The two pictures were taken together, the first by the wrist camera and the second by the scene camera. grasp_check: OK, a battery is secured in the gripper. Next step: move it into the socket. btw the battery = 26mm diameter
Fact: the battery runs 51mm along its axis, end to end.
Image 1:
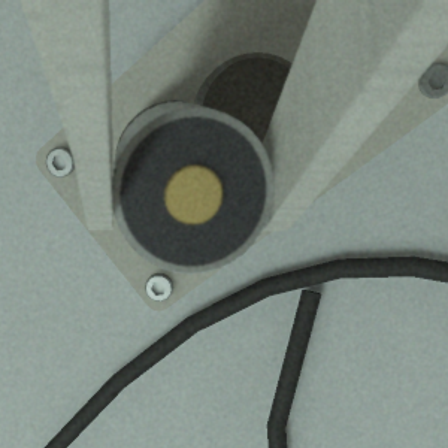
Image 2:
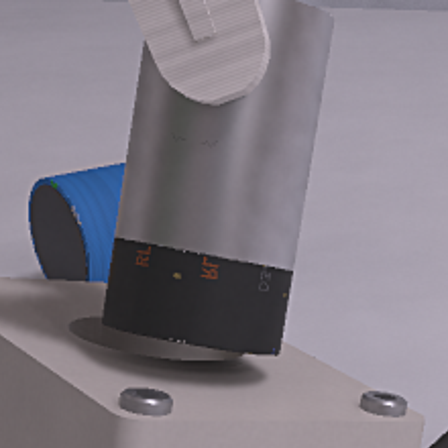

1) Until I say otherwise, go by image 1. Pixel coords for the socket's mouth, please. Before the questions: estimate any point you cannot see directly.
[253, 120]

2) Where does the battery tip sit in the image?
[172, 162]

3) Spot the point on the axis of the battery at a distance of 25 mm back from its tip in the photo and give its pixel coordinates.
[181, 175]

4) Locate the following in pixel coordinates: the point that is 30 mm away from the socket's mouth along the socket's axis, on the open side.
[252, 128]

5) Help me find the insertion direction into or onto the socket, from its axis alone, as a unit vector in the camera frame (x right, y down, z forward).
[0.16, -0.37, 0.91]

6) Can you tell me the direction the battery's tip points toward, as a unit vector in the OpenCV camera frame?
[-0.01, -0.38, 0.93]

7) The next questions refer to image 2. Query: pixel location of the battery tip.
[191, 341]

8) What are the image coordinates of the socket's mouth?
[158, 337]

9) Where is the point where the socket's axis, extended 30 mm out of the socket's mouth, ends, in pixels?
[180, 146]

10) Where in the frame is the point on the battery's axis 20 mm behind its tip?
[212, 205]

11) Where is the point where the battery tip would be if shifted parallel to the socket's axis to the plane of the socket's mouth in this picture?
[187, 369]

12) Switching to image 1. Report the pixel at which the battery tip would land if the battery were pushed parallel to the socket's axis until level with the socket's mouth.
[174, 160]

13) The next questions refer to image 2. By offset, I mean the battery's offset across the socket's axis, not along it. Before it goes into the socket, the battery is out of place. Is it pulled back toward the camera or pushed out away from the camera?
Pulled back

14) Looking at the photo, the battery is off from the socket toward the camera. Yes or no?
Yes

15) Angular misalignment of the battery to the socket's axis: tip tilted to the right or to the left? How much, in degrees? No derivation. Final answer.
2.2° left

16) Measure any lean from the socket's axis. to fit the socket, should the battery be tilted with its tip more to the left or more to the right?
right

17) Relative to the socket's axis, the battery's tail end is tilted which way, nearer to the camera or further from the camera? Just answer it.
further

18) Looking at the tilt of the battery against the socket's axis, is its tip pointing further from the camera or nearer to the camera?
nearer

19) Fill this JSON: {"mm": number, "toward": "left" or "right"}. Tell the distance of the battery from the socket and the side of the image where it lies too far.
{"mm": 4.8, "toward": "right"}

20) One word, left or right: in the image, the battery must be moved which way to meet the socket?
left

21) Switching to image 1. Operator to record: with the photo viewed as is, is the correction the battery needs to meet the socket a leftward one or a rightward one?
Rightward

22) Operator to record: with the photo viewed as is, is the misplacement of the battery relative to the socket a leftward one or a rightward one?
Leftward
